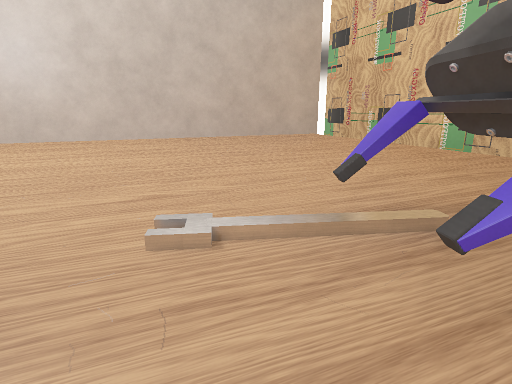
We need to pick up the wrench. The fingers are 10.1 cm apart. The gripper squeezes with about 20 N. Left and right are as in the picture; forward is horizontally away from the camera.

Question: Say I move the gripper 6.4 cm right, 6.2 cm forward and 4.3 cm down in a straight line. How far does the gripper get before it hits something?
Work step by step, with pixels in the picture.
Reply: Path of the gripper's tip: (375, 199) to (423, 231)
Height above the table: 2.6 cm to -1.7 cm
After 5.4 cm, a finger hits the table at (481, 267).
Answer: About 5.4 cm
